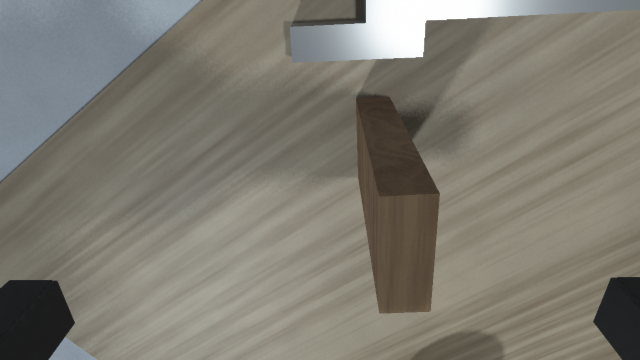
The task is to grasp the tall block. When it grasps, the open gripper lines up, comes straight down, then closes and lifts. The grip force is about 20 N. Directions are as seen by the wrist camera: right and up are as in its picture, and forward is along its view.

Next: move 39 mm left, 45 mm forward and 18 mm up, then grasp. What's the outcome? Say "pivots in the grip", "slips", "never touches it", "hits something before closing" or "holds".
hits something before closing

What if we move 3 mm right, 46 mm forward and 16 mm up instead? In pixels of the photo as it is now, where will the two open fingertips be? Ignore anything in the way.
[167, 207] and [505, 204]

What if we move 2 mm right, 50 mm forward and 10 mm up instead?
[170, 224] and [497, 221]
